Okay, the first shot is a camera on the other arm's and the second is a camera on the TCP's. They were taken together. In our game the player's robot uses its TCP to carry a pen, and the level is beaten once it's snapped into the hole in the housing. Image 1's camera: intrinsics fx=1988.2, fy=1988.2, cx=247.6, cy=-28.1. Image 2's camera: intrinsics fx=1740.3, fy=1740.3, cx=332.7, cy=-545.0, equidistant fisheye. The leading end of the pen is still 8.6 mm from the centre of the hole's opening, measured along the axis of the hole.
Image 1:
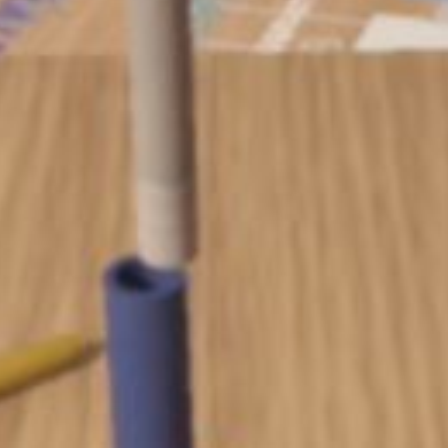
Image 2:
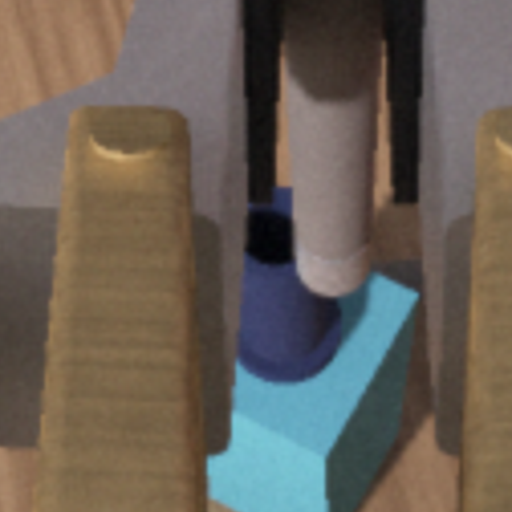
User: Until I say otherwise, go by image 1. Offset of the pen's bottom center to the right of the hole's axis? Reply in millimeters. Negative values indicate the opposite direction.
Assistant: 3.8
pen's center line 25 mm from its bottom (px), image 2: [333, 188]
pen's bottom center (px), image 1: [170, 257]
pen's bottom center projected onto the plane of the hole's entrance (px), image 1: [172, 308]
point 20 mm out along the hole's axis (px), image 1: [138, 155]
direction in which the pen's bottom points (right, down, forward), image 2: [0.00, 0.71, 0.70]
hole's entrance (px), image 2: [275, 231]
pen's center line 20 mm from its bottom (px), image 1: [164, 131]
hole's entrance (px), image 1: [144, 274]
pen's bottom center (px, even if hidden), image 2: [333, 264]
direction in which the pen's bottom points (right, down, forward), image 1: [0.02, 0.92, 0.40]
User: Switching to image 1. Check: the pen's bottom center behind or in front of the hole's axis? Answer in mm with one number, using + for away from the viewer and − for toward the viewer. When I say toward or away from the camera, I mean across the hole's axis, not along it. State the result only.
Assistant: -9.4
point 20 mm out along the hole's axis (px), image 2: [270, 172]
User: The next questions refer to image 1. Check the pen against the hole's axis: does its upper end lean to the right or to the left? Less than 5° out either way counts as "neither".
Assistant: neither
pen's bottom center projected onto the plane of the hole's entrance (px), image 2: [333, 286]
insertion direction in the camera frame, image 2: [0.00, 0.71, 0.70]
